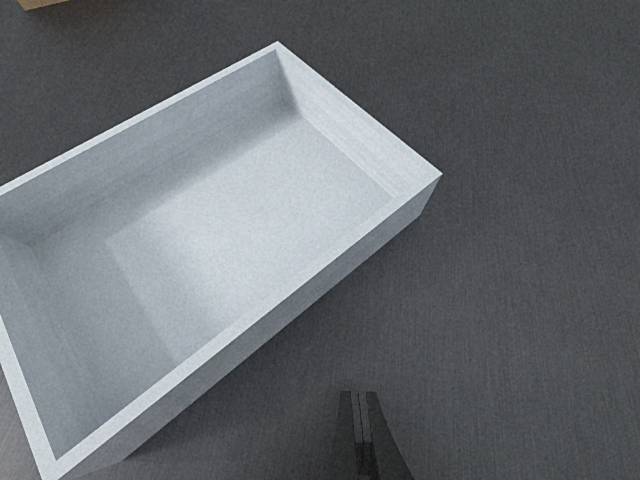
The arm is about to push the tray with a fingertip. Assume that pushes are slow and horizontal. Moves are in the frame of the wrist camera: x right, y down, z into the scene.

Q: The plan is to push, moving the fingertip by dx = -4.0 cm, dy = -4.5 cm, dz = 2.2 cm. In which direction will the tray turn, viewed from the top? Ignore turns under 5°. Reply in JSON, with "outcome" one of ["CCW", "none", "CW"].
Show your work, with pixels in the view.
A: The push goes from (357, 405) to (250, 264).
In the view, it goes mostly up.
The center of mass is at (217, 221). Projected to the push's height, it's at (219, 225).
The push's line passes through the center of mass.
Pushing up, through the center of mass, slides it with almost no turn.
Answer: {"outcome": "none"}

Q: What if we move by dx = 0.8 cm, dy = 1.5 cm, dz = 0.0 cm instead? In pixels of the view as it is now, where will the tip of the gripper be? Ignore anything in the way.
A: (382, 452)

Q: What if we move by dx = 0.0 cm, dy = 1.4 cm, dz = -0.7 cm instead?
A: (359, 462)
